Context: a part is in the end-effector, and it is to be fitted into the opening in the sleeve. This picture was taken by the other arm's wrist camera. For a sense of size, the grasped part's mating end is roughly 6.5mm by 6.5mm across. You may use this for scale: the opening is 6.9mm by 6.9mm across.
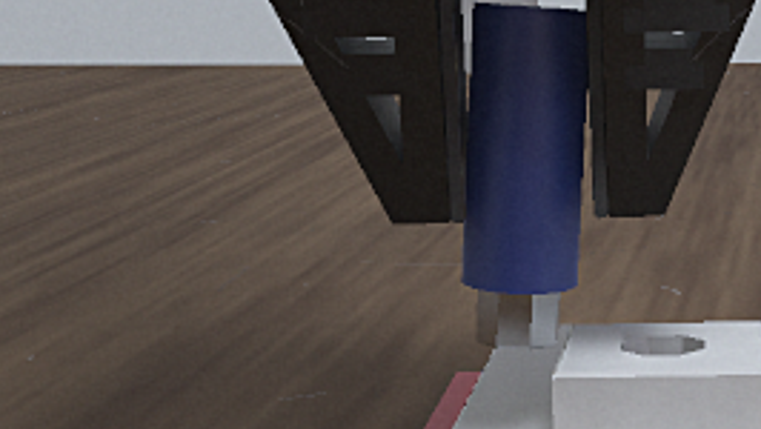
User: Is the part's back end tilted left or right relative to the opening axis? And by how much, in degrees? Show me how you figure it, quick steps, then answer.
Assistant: Lower end at (517, 342)
20 mm back along its center line: (528, 100)
If it were straight, that would be at (507, 101)
The difference has a component of 20.7 px right
At about 12.54 px/mm, that's 20.7 / 12.54 = 1.7 mm
Its back end leans asin(1.7 / 20) = 5° that way, so its lower end points left
So: right, 5°

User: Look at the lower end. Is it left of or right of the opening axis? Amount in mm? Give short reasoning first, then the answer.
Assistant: Lower end at (517, 342), opening at (663, 345)
Gap along the axis ≈ 0.5 mm
Pushed straight in, it lands at (517, 347)
Its miss has a component of 146.4 px left
Scale that way ≈ 12.15 px/mm
Offset = 146.4 / 12.15 = 12.0 mm
So: left, 12.0 mm
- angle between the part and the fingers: 6°
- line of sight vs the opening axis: 76°
